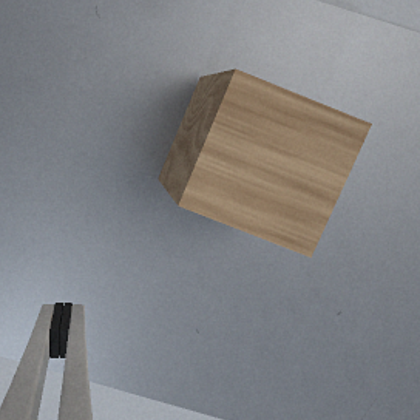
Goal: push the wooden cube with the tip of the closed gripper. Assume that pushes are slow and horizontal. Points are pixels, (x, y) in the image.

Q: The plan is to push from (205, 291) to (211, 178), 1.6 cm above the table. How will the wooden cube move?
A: It slides, and turns clockwise by about 5° (seen from above).
